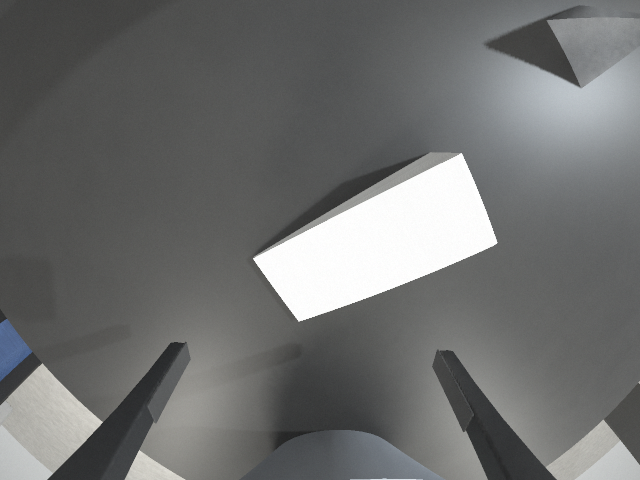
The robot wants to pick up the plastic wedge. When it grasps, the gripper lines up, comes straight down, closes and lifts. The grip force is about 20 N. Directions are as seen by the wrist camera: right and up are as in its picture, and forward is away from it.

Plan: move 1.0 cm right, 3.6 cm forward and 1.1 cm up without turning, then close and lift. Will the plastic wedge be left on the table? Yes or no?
Yes

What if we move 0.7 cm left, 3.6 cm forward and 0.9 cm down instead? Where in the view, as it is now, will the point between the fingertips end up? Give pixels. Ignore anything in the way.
(299, 347)

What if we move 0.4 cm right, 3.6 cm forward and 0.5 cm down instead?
(321, 339)

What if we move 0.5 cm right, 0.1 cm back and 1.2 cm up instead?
(326, 328)

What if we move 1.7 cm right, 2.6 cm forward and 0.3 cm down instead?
(353, 343)

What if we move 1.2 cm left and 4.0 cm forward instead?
(287, 326)

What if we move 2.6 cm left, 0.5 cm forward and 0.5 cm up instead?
(240, 339)
